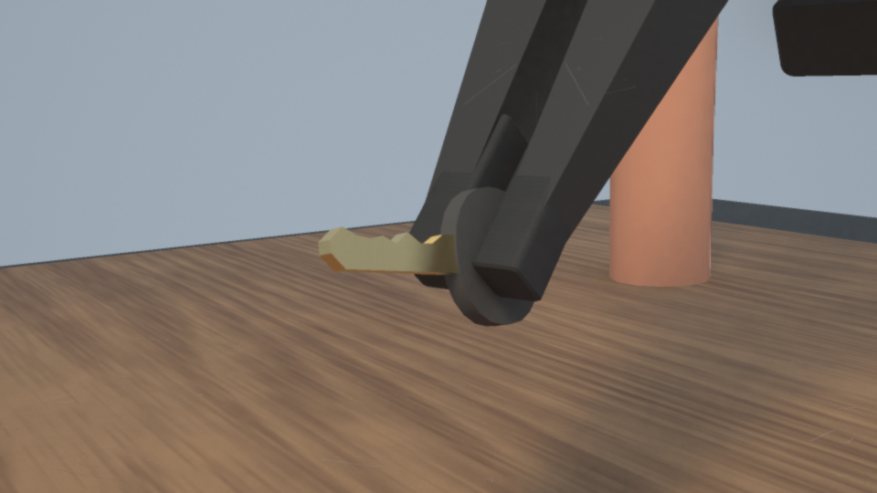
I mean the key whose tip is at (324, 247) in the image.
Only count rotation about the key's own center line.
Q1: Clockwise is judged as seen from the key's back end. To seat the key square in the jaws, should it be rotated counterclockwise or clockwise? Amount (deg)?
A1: 14° counterclockwise
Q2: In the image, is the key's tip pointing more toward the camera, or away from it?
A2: toward
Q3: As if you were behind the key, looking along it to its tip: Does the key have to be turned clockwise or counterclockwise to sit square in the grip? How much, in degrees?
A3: 14° counterclockwise
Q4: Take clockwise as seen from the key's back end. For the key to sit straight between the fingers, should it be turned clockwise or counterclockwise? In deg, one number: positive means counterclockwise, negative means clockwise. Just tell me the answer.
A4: 14
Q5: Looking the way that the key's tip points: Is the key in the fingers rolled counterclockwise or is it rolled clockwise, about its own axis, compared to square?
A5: clockwise
